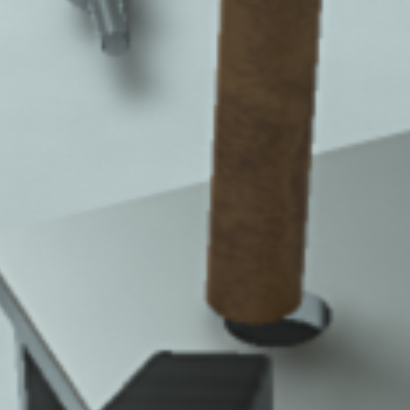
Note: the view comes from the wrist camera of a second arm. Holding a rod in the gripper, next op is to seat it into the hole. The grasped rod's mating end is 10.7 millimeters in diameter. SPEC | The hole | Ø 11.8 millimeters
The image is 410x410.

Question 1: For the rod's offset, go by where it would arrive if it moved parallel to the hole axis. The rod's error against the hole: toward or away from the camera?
Away
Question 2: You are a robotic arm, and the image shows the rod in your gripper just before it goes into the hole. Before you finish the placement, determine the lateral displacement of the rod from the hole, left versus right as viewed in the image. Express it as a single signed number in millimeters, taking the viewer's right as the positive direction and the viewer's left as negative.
-2.6 mm
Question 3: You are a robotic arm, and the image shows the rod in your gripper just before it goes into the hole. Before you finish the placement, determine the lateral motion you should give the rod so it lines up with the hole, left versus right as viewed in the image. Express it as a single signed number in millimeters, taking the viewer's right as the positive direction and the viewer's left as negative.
+2.6 mm
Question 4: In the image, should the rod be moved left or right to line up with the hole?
Right
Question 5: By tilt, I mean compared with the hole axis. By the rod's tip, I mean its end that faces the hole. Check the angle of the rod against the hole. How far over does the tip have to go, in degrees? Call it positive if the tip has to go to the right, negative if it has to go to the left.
+4°
